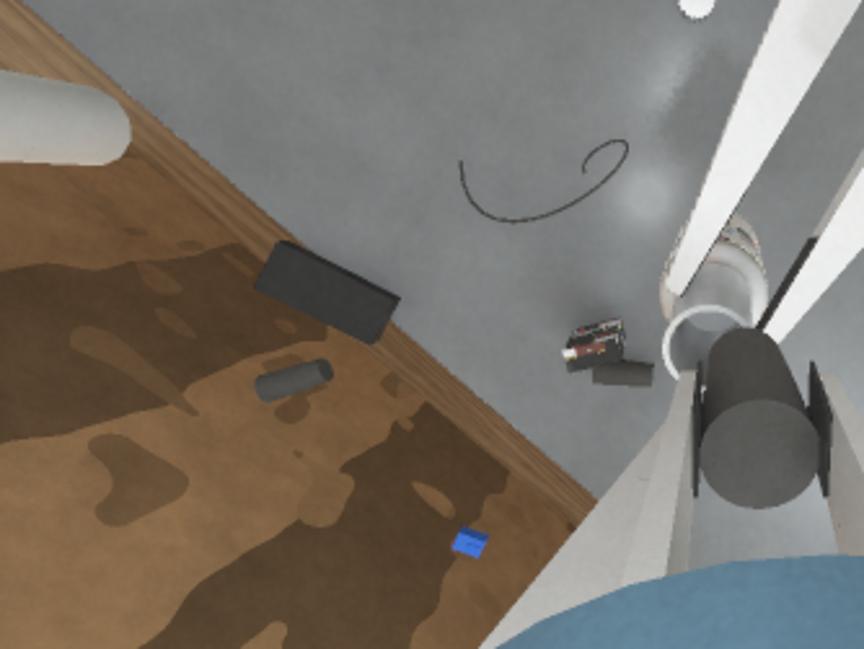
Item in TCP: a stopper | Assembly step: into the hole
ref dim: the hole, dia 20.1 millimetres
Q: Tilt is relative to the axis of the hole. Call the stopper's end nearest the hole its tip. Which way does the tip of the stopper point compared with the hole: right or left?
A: Left
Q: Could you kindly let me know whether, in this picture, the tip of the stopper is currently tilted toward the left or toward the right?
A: The tip is tilted toward the left.
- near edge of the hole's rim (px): [709, 310]
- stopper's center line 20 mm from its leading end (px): [750, 397]
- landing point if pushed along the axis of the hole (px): [744, 350]
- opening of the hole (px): [709, 349]
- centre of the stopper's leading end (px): [745, 362]
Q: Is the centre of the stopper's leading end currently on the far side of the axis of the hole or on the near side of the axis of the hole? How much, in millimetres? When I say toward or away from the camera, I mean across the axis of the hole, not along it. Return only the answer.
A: 0 mm
